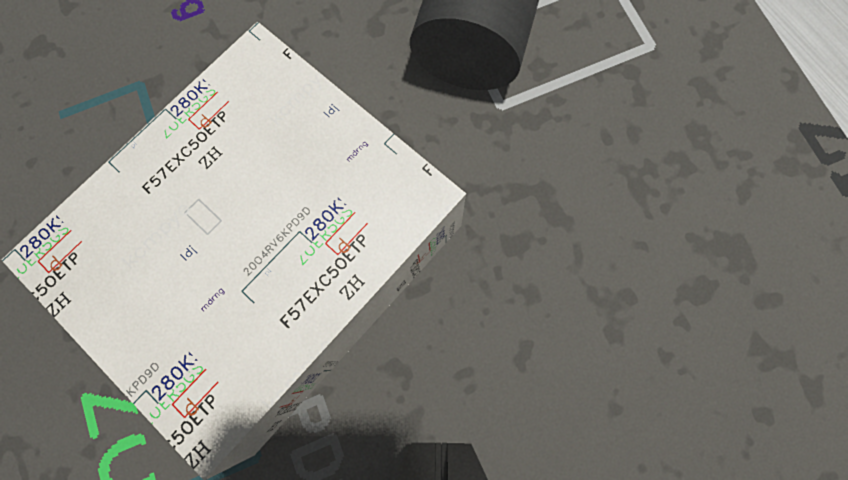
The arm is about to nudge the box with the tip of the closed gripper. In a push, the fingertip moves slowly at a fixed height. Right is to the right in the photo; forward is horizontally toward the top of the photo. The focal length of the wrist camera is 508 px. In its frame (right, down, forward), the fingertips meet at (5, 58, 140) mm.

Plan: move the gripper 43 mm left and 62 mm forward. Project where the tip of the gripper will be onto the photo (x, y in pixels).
(297, 234)

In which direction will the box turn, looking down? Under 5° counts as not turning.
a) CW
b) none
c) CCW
c

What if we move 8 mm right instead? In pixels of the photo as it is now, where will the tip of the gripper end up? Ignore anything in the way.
(472, 450)

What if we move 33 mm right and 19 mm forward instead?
(558, 378)
